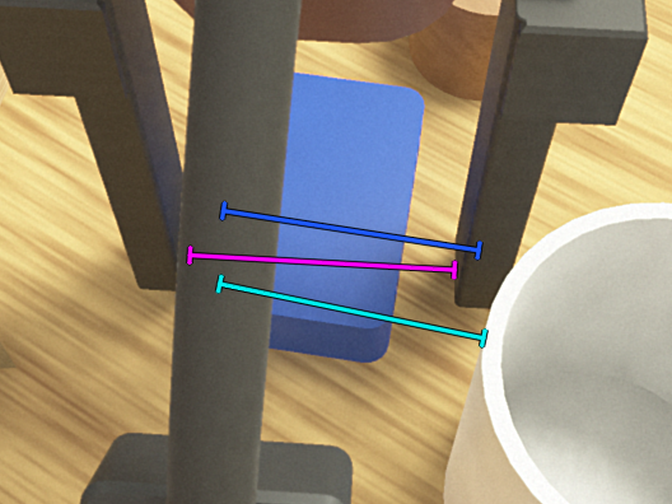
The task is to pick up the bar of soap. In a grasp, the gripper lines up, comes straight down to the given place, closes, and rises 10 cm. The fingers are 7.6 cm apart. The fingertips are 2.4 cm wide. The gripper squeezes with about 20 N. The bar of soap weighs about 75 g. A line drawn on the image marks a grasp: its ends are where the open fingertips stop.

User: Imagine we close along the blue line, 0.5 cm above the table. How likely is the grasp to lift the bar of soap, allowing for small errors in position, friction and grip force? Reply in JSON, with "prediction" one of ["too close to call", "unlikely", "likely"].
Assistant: {"prediction": "likely"}
